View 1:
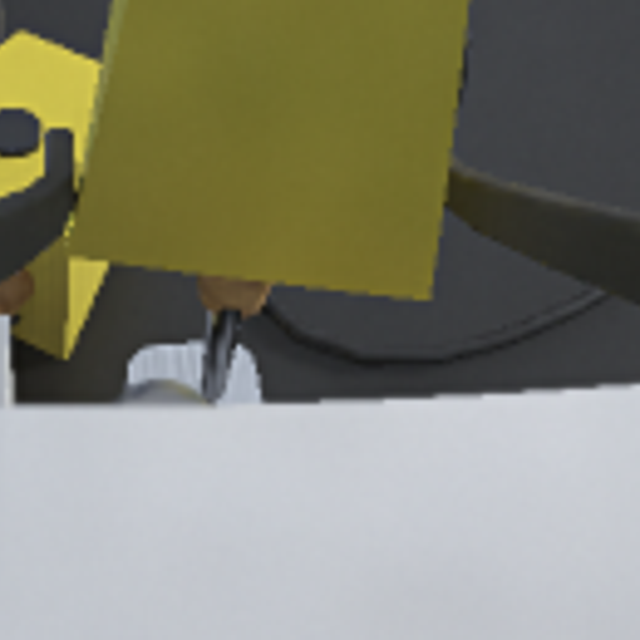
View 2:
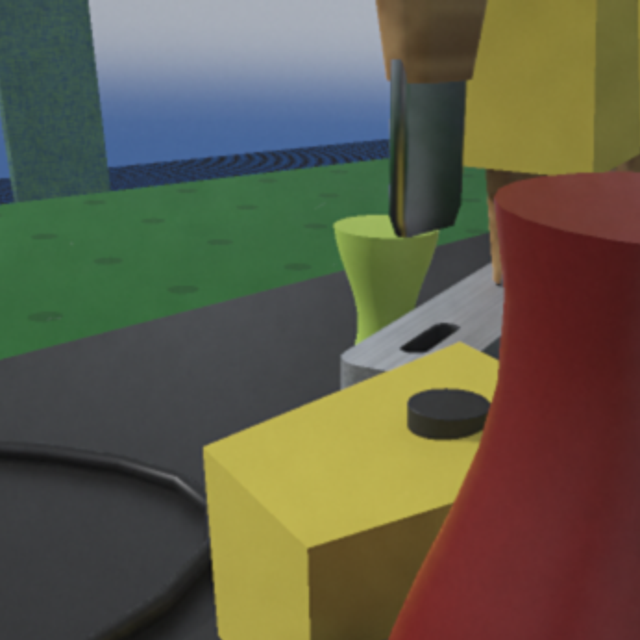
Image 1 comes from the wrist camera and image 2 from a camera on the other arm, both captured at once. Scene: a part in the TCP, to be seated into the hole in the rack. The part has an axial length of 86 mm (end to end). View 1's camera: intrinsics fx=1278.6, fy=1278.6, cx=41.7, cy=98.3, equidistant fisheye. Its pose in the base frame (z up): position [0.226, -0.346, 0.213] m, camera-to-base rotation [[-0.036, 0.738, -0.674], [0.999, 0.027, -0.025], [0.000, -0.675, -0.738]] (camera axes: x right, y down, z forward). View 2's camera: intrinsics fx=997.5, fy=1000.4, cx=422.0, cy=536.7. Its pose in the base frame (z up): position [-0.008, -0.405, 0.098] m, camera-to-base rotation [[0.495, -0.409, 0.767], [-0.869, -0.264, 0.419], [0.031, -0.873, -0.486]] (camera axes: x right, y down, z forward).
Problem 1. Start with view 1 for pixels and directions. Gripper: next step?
Roll the part 13.0 degrees anticlockwise, as seen from its top. Move the part 2 mm to the right and 4 mm toward the viewer. Then slide it straight in.
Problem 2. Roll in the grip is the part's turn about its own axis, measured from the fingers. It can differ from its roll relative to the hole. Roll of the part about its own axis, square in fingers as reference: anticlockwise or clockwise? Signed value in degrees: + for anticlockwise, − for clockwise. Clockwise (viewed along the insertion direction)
-9.4
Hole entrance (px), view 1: (206, 451)
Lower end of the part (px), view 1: (214, 357)
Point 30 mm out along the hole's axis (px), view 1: (231, 345)
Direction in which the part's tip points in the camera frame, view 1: [0.00, 0.67, 0.74]
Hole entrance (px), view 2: (431, 337)
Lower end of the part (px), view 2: (425, 230)
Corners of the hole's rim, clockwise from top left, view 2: (398, 350), (439, 322), (460, 326), (421, 354)
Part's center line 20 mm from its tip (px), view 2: (429, 94)
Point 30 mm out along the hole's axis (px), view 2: (437, 154)
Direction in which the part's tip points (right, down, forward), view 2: [-0.03, 0.87, 0.49]
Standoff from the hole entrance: 19 mm
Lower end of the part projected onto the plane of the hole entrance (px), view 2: (421, 345)
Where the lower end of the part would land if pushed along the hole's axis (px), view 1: (200, 423)
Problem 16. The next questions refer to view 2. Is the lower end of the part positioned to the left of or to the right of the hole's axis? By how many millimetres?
Left, 2 mm
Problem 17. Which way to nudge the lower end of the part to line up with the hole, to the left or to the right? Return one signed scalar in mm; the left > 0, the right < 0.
-2
